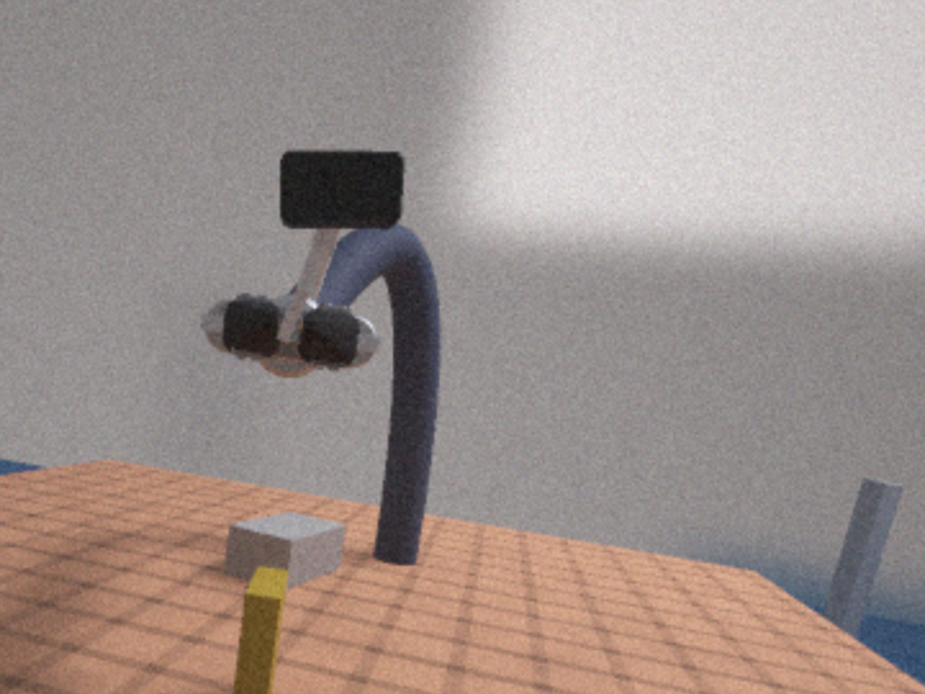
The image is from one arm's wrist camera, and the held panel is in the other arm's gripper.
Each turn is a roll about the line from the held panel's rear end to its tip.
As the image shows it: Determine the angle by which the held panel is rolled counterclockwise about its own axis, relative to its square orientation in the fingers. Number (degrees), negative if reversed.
-17

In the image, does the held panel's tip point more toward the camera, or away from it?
Toward

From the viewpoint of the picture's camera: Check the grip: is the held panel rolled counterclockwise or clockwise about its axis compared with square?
Clockwise
